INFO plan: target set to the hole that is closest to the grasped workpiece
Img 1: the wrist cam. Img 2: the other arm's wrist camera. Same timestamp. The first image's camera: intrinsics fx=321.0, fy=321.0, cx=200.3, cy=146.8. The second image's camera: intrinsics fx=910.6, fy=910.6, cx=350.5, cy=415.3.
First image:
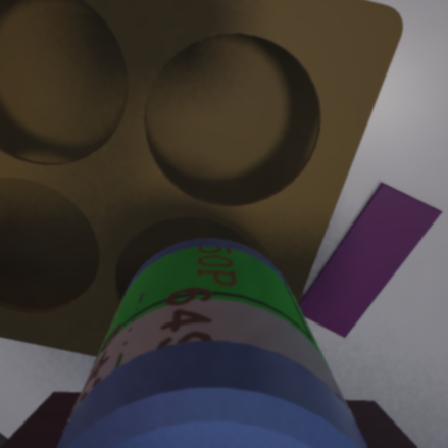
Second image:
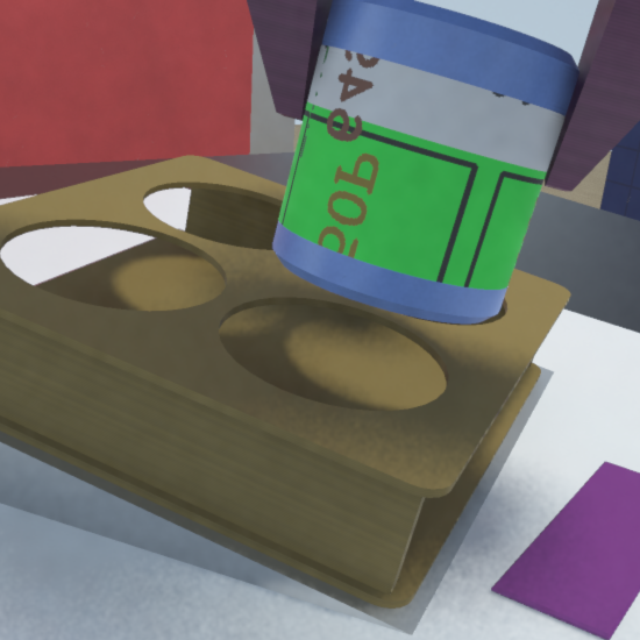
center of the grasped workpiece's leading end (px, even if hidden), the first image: (208, 317)
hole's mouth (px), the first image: (189, 285)
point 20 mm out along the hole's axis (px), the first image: (184, 342)
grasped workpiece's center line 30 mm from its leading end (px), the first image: (210, 434)
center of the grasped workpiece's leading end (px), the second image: (383, 286)
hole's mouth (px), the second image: (335, 348)
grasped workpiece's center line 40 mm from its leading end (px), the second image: (447, 66)
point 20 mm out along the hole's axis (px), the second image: (359, 252)
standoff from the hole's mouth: 14.3 mm
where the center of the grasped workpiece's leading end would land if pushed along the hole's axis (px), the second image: (365, 352)
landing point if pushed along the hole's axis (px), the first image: (208, 280)

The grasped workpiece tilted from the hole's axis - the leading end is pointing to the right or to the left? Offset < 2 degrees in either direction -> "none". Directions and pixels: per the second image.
none

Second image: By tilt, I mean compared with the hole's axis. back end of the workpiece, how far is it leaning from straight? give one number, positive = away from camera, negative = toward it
+10°

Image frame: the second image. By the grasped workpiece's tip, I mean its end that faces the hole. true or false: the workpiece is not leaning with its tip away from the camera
true

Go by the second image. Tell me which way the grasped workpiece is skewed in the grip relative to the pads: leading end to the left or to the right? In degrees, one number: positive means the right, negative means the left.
-1

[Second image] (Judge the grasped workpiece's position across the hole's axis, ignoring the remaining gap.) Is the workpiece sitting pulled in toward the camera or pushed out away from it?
Pushed out away from the camera, 1.6 mm.
